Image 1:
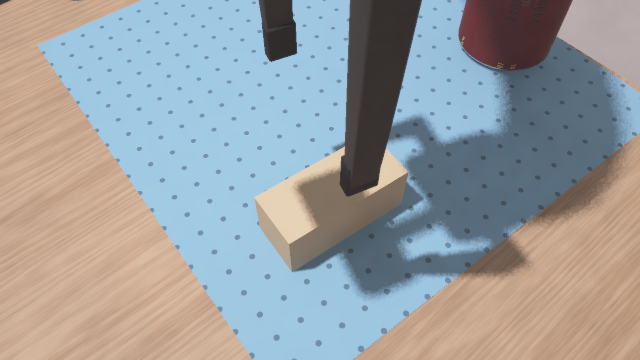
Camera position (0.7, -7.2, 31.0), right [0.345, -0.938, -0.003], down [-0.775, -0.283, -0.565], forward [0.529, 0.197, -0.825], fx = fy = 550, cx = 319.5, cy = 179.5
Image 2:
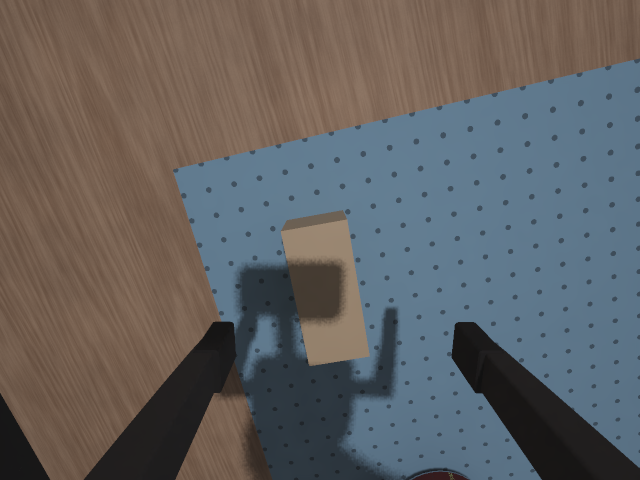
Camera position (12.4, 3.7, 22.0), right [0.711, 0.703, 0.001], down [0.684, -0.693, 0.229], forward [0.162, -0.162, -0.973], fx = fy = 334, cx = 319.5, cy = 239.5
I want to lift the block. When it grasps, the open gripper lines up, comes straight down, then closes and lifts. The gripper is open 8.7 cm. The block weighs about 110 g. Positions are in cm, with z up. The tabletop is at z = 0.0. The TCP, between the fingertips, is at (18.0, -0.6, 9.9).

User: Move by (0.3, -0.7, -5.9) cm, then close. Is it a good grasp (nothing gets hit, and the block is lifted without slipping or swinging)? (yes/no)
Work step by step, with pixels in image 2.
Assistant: Open fingertips: (256, 297) and (406, 297)
Their height above the table: 3.9 cm
Way in: clear.
Between the pads: nothing. They close 0.3 cm short of it.
Answer: no
